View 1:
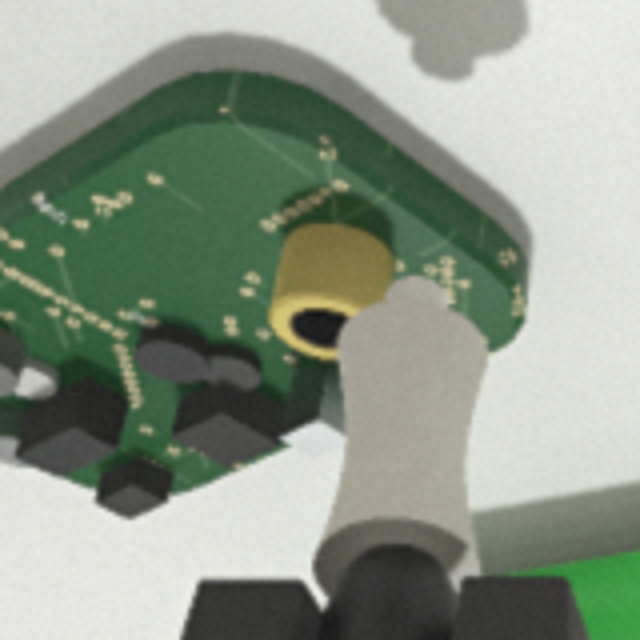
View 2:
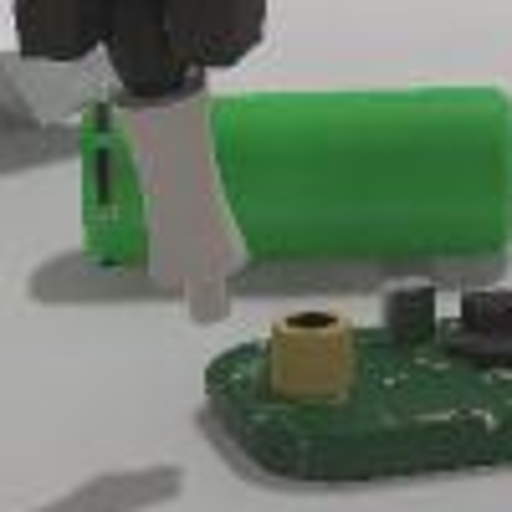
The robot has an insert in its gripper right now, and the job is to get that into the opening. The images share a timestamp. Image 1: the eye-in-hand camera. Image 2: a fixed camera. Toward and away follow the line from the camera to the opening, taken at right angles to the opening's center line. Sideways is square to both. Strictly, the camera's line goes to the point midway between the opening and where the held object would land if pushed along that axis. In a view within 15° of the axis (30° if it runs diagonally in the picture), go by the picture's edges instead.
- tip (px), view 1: (417, 298)
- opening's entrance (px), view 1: (326, 329)
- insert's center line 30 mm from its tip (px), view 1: (397, 573)
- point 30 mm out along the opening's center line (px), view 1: (268, 636)
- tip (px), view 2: (210, 315)
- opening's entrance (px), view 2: (311, 321)
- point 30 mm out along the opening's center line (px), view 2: (305, 75)
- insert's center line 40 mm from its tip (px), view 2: (139, 5)
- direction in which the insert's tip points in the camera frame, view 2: [0.21, 0.87, 0.45]
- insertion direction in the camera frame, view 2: [0.03, 0.95, 0.32]
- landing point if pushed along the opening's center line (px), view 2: (211, 334)
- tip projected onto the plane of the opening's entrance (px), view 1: (421, 275)
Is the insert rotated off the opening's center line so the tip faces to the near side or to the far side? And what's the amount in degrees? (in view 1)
far side, 13 degrees
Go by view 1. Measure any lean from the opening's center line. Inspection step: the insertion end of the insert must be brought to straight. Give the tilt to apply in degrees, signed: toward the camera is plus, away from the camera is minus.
13°
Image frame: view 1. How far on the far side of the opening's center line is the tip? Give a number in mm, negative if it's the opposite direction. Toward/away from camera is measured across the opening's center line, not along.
-10
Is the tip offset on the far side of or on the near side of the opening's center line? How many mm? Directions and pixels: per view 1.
near side, 10 mm
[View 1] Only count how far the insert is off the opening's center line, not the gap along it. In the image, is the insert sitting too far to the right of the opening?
Yes
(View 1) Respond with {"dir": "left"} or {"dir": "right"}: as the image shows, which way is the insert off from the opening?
{"dir": "right"}
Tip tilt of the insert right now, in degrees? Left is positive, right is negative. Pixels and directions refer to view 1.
+3°
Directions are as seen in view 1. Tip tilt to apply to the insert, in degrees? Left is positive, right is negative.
-3°
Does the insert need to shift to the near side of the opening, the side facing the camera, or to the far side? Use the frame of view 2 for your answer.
far
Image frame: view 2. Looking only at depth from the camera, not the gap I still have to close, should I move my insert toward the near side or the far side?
Toward the far side.
